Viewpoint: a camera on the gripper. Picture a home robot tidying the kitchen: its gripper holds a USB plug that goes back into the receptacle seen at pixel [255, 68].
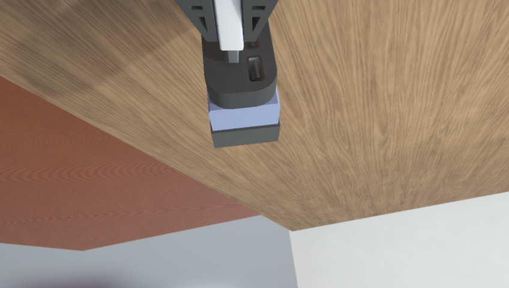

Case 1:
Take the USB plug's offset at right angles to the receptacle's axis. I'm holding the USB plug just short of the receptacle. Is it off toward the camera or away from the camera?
It's off away from the camera.
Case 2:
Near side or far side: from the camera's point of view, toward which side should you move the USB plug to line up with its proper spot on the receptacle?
Near side
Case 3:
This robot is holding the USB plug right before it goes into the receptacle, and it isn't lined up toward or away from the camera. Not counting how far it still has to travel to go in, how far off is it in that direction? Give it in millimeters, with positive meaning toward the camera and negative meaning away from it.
-6.9 mm
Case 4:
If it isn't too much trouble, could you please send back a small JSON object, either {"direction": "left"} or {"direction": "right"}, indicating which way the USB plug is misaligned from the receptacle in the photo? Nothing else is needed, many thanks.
{"direction": "left"}
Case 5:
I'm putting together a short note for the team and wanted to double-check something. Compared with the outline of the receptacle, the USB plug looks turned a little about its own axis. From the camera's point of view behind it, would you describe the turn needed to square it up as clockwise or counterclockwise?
Counterclockwise
